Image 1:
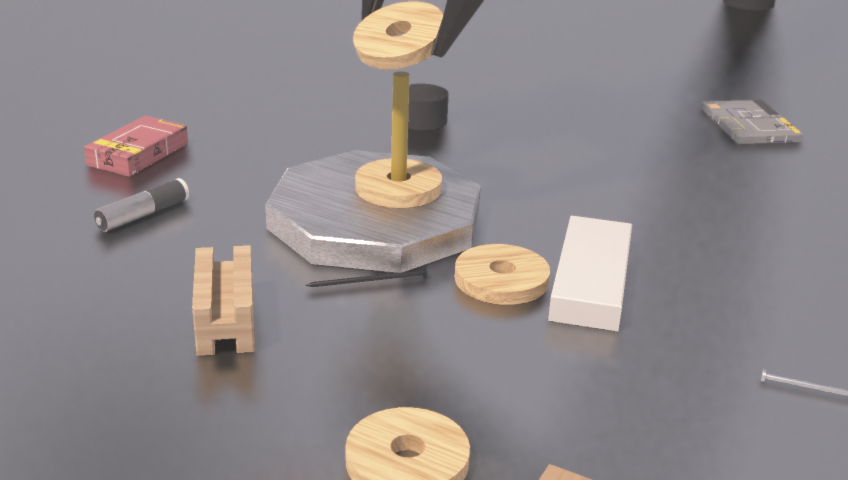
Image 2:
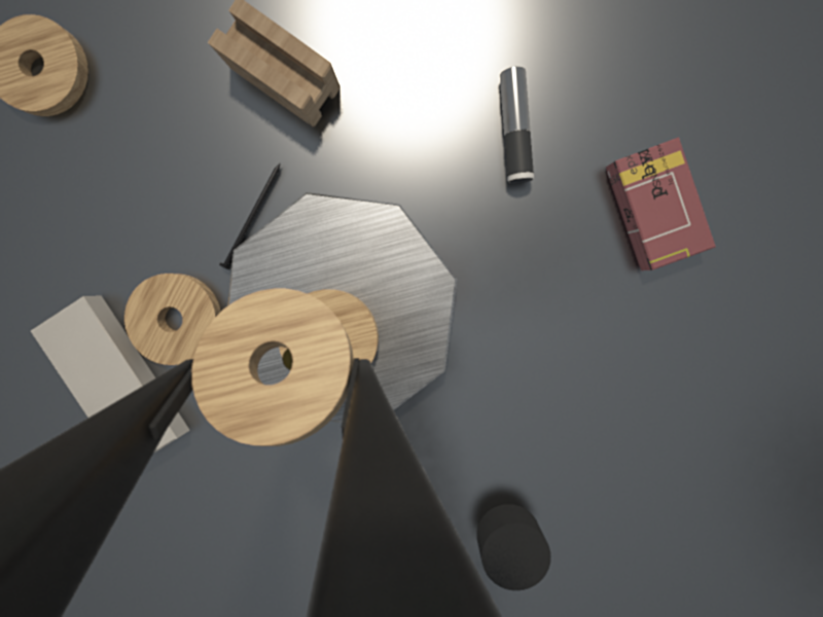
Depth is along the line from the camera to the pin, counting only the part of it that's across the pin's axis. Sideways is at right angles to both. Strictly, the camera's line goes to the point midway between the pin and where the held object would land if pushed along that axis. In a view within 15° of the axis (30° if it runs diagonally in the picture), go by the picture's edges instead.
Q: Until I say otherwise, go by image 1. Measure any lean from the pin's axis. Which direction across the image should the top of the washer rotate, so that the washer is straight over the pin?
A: Right

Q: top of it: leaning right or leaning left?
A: left

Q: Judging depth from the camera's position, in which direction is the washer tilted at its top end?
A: Toward the camera's position

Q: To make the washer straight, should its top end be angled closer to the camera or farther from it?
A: It should be angled farther from the camera.
